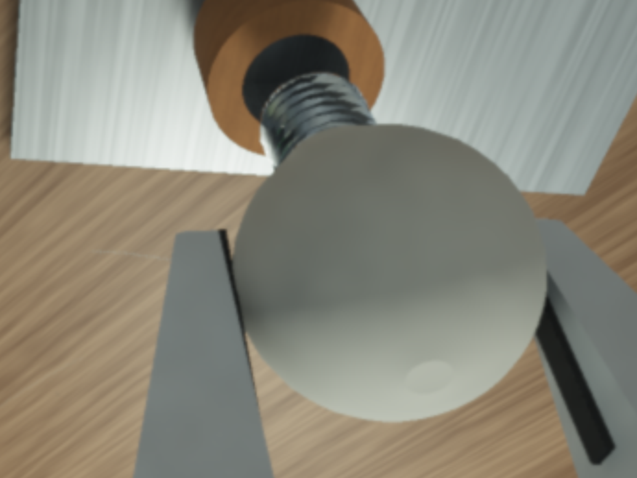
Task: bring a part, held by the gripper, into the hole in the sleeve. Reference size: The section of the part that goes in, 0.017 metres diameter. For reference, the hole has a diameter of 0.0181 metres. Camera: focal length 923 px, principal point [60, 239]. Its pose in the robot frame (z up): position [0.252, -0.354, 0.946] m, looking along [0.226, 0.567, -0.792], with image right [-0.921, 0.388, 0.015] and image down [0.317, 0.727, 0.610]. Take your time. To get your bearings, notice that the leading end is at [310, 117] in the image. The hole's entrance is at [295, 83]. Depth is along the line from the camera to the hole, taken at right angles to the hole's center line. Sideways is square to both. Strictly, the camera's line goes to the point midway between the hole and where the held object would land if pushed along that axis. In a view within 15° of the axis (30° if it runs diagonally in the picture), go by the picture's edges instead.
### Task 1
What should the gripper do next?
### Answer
It's lined up and straight, so slide it straight in.

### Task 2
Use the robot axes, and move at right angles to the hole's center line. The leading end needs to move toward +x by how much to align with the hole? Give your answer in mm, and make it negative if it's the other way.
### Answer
0.0

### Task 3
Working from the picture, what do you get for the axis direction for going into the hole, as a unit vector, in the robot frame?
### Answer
[0.00, 0.00, -1.00]
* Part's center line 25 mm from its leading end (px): [352, 208]
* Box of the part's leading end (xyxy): [262, 73, 359, 158]
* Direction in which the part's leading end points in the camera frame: [-0.02, -0.61, 0.79]
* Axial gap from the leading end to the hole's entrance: 11.2 mm
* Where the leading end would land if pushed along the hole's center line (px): [295, 83]
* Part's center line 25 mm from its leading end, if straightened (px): [352, 208]
